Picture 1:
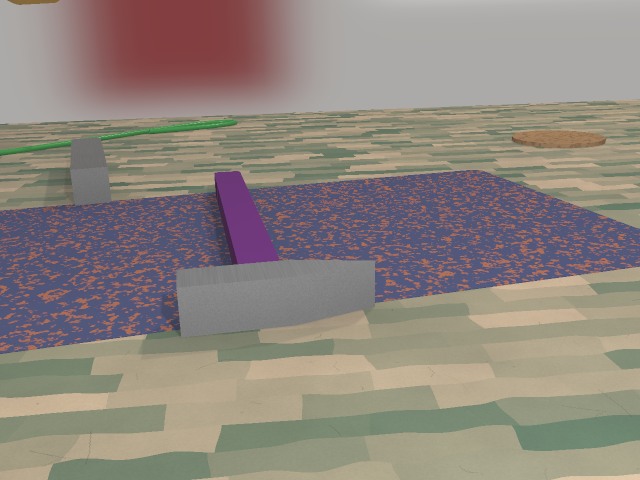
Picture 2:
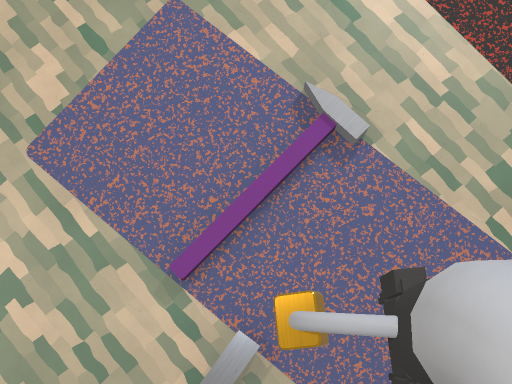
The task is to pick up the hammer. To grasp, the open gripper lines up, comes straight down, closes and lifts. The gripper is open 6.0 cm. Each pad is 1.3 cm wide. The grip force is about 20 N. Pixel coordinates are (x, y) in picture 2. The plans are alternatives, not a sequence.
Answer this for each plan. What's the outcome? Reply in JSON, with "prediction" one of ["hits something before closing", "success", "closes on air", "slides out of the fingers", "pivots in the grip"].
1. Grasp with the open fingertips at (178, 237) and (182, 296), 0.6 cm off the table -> {"prediction": "pivots in the grip"}
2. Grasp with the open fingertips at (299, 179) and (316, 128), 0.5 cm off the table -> {"prediction": "hits something before closing"}
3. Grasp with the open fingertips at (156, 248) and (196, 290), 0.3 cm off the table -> {"prediction": "pivots in the grip"}
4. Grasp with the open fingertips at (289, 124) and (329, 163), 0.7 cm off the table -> {"prediction": "success"}
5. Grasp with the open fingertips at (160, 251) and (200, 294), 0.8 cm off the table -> {"prediction": "pivots in the grip"}
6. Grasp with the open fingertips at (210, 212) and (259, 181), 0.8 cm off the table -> {"prediction": "hits something before closing"}
